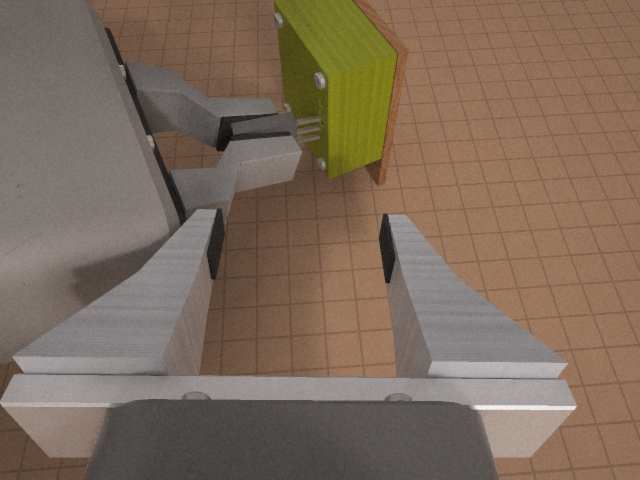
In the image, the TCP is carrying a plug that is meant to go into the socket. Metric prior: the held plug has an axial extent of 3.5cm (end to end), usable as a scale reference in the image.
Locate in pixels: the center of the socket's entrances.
(321, 113)
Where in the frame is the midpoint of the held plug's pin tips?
(319, 127)
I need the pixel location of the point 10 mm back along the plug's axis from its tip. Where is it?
(296, 132)
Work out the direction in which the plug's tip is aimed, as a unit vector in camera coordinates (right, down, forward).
[0.95, -0.24, 0.22]
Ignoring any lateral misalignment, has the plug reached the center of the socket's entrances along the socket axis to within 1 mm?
yes
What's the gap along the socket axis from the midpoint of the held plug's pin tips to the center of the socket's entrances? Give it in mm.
0.7 mm
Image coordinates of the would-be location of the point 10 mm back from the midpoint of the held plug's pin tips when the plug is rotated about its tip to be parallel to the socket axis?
(297, 135)
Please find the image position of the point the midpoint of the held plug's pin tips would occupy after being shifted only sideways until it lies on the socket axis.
(319, 114)
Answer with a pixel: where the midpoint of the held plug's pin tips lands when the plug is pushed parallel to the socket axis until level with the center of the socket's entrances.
(321, 126)
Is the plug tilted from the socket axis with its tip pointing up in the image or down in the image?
down
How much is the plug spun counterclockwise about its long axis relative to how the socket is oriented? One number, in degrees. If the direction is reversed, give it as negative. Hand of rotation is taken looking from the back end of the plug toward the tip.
0
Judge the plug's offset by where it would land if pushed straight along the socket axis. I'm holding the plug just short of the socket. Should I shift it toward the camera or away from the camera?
I should shift it toward the camera.
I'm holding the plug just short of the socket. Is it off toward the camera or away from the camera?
It's off away from the camera.
